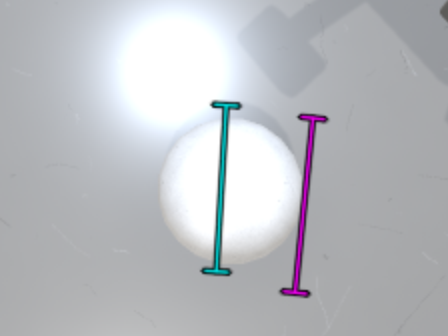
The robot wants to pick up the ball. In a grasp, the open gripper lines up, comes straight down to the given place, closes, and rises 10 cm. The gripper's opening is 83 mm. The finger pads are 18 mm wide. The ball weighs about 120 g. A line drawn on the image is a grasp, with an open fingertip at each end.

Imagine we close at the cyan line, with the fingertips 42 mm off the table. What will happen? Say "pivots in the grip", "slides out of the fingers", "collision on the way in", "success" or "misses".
success
